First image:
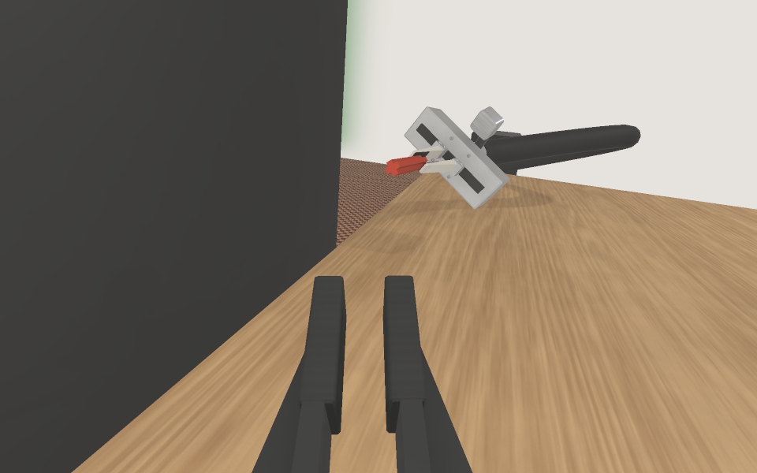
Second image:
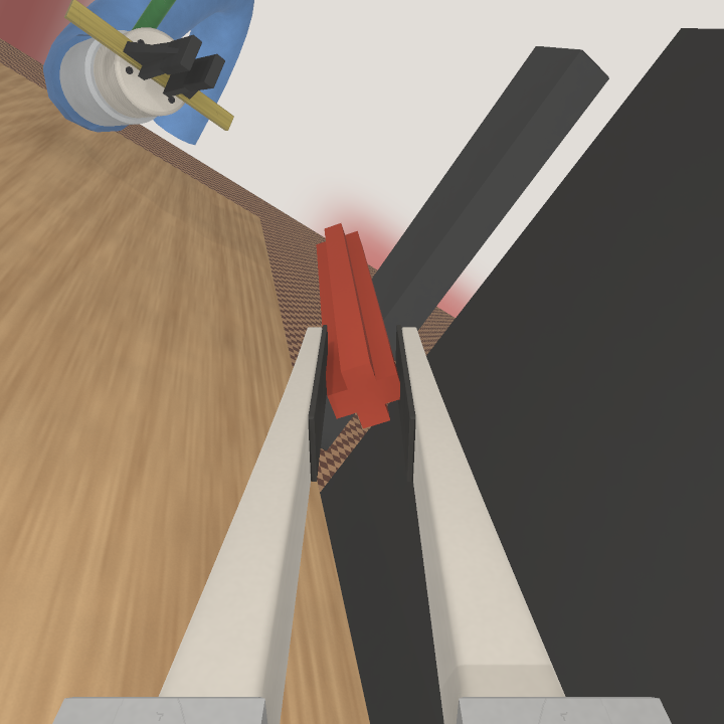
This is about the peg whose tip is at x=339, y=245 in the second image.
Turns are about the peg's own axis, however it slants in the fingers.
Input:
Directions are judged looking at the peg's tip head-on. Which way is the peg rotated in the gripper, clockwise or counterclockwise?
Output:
Clockwise
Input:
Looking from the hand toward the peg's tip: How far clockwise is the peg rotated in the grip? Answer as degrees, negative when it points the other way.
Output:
-17
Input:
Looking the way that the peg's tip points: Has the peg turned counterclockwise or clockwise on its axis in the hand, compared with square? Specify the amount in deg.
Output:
Counterclockwise, 17°
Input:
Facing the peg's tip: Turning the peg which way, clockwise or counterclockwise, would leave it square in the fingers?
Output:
Counterclockwise
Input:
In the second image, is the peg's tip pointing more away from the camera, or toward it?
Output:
Away
